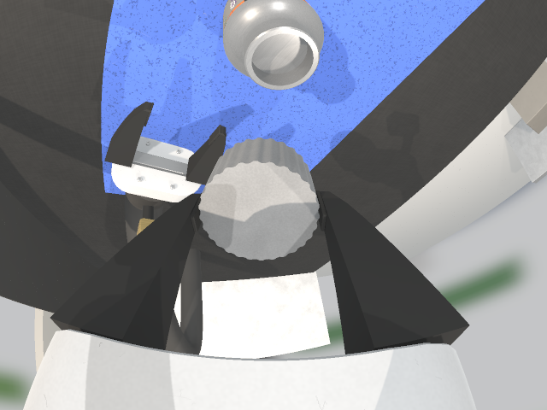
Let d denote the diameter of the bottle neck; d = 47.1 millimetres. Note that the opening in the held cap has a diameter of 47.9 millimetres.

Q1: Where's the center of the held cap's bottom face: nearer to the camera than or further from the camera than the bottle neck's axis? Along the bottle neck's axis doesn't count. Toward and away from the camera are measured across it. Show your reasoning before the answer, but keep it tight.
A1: Leading end at x=261, y=185, bottle neck at x=283, y=61
Gap along the axis ≈ 69.1 mm
Pushed straight on, it lands at x=249, y=102
Its miss has a component of 32.7 px further from the camera
Scale that way ≈ 1.23 px/mm
Offset = 32.7 / 1.23 = 26.6 mm
Answer: Further
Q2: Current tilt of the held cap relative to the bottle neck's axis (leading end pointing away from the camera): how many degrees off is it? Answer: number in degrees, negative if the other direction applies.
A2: +30
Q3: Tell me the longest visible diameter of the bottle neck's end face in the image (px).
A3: 73 px
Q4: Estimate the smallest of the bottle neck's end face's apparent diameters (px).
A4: 60 px
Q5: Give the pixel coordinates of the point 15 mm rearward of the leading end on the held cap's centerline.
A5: x=260, y=200
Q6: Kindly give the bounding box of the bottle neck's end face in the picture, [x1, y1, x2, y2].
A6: [246, 28, 318, 89]
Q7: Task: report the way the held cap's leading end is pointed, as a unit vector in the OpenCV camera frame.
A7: [0.00, -0.55, 0.84]
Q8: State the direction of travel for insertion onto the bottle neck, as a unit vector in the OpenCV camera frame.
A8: [-0.15, -0.87, 0.47]
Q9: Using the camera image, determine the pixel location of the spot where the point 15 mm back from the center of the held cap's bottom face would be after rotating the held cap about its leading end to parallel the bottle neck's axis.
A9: x=265, y=210
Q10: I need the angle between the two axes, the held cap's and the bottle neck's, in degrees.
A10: 30°
